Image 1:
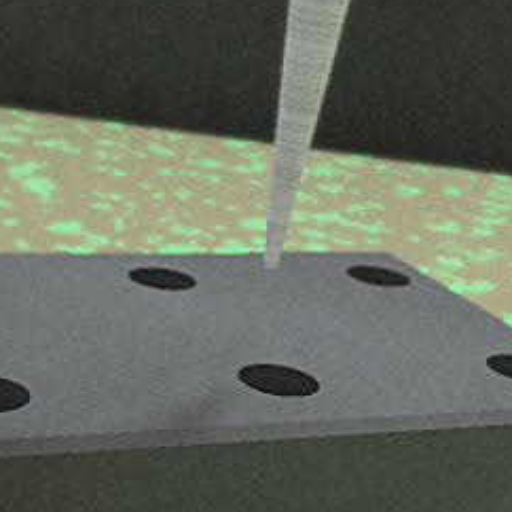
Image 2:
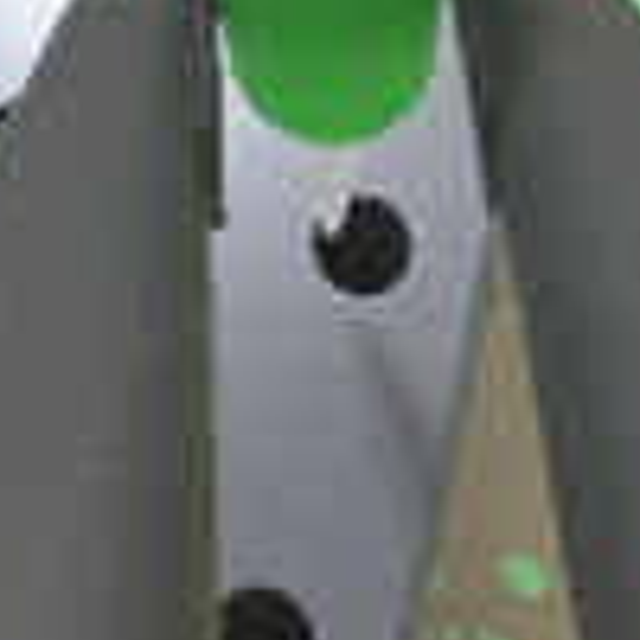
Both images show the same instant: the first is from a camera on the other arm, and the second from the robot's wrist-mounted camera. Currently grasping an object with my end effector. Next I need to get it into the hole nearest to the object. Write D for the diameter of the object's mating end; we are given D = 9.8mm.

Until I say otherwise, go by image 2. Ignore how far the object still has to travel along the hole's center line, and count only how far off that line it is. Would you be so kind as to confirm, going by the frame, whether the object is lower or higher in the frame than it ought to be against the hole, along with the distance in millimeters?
Lower, 1.9 mm

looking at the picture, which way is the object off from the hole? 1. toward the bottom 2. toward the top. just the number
1

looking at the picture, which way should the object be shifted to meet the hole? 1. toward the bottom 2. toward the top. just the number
2

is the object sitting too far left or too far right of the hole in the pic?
too far left

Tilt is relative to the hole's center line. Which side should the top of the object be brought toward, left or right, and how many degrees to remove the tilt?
Left, 2°

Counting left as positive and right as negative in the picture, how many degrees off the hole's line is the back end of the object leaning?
-2°

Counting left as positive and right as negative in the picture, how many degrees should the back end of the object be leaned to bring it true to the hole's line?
2°
